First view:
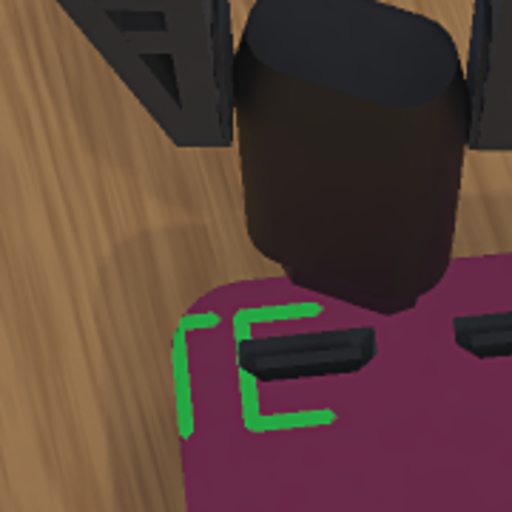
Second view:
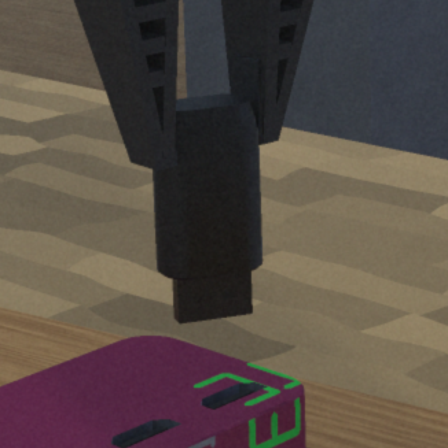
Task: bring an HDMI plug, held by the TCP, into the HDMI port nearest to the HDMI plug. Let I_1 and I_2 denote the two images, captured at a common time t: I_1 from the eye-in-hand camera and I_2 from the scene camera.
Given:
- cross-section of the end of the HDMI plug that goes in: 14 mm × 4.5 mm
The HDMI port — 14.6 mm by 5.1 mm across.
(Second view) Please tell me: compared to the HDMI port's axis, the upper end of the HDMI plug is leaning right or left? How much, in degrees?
0.0°

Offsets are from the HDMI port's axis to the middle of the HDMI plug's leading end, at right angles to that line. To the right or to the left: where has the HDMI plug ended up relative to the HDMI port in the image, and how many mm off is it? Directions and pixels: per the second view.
To the left, 3 mm

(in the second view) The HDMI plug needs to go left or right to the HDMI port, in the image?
Right

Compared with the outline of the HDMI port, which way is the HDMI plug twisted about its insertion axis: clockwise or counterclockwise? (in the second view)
It's twisted clockwise.

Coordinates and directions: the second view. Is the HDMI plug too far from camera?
No

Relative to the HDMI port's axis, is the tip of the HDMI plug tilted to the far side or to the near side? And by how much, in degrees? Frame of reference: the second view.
0.0°
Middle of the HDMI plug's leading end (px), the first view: (347, 281)
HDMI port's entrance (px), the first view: (308, 355)
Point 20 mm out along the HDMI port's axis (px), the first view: (305, 267)
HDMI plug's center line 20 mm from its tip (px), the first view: (349, 177)
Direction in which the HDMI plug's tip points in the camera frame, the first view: [0.00, 0.37, 0.93]
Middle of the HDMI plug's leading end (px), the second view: (211, 315)
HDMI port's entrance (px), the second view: (230, 394)
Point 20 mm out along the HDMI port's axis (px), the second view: (227, 292)
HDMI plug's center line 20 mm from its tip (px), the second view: (207, 210)
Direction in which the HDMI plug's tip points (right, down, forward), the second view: [0.07, 0.97, 0.22]
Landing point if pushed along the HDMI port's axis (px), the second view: (214, 400)
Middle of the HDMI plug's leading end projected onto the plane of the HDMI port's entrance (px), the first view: (346, 352)

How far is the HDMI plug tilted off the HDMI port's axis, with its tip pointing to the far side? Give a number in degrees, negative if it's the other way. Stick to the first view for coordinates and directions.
0.0

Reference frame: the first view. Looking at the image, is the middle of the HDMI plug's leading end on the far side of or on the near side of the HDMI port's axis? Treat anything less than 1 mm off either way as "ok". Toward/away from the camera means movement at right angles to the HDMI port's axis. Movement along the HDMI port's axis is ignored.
ok
